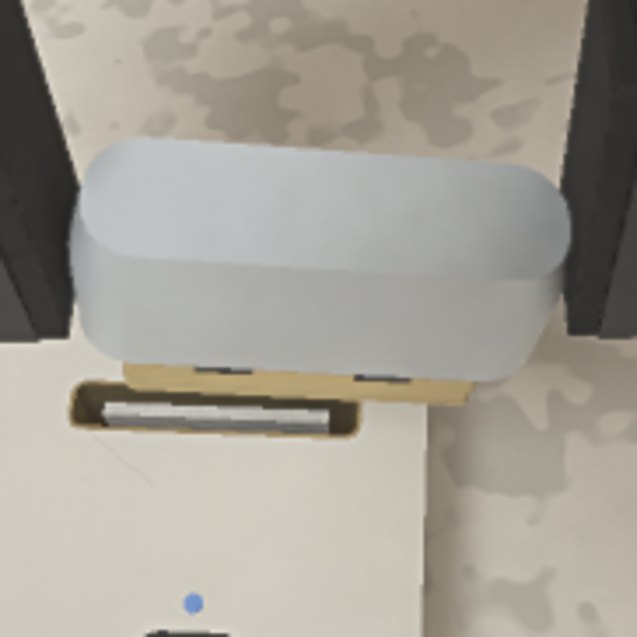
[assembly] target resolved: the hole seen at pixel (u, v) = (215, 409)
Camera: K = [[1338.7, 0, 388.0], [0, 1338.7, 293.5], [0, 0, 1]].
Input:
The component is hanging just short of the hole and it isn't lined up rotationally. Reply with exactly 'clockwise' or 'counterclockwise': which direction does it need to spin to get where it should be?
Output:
clockwise
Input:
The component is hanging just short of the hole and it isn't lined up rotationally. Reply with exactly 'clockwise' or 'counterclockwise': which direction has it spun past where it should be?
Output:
counterclockwise
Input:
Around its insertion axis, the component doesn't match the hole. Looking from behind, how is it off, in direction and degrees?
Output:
Counter-clockwise by 2°
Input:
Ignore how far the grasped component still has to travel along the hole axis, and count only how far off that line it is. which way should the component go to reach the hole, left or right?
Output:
left
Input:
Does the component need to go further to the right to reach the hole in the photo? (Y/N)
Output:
N
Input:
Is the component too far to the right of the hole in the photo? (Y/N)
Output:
Y
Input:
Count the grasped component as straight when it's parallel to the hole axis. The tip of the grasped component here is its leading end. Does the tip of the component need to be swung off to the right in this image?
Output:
Yes.
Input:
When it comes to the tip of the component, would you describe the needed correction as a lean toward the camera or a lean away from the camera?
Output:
Toward
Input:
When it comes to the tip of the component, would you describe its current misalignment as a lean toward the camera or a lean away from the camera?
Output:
Away
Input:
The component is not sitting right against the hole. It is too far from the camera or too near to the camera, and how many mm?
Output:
Too near to the camera, by 10 mm.
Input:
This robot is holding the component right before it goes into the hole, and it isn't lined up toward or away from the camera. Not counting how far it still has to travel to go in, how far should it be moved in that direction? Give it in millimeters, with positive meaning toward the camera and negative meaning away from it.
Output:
-10 mm
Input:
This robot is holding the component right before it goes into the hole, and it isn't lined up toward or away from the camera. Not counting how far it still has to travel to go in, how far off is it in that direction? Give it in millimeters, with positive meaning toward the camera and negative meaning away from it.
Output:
+10 mm
